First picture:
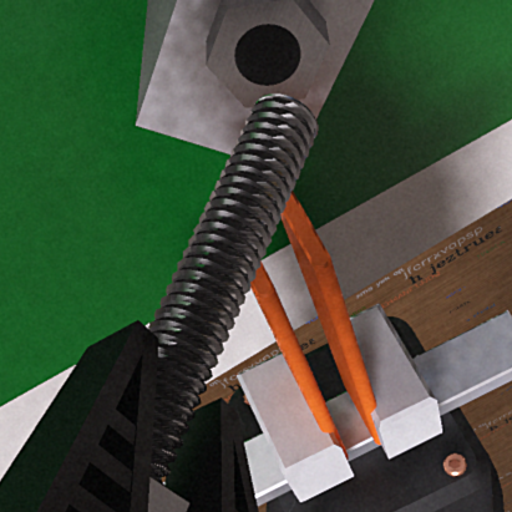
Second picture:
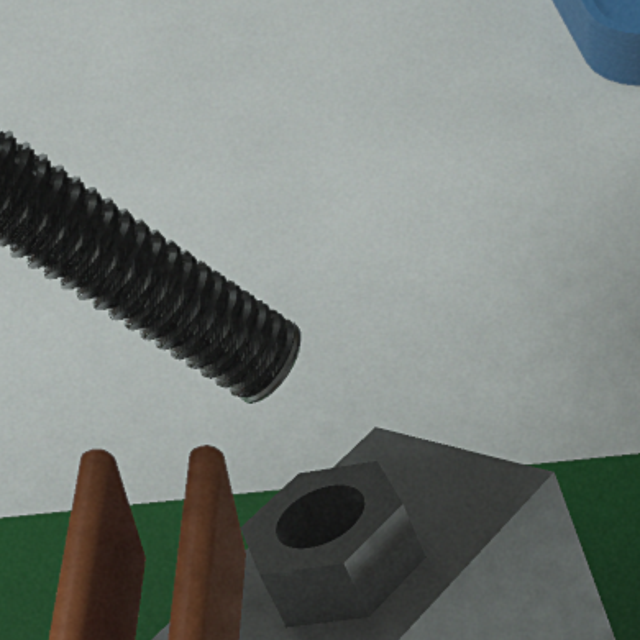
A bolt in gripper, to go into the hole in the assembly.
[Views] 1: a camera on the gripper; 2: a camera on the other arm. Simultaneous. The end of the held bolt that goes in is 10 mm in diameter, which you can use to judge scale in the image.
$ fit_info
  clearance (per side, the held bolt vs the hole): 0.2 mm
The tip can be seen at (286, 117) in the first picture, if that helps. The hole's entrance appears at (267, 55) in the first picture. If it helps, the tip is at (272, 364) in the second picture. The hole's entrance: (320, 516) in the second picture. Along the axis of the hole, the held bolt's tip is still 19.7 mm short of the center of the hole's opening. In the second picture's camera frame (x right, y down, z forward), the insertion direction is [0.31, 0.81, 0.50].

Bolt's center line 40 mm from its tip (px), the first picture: (177, 357)
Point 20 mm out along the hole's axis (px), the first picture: (273, 126)
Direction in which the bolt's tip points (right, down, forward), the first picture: [0.35, -0.85, 0.39]
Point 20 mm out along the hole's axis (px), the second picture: (251, 371)
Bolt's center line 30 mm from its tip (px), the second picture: (29, 206)
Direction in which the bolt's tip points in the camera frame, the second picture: [0.70, 0.51, 0.50]
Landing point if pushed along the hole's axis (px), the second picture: (338, 507)
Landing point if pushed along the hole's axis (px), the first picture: (279, 47)
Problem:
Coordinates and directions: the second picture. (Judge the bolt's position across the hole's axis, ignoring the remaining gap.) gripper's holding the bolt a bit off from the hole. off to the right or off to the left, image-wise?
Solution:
to the right
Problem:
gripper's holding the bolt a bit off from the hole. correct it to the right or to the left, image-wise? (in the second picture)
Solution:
to the left
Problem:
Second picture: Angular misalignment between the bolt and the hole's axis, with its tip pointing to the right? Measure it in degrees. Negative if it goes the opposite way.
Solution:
29
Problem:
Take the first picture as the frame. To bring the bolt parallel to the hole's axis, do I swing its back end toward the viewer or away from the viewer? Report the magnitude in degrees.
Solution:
Toward, 16°
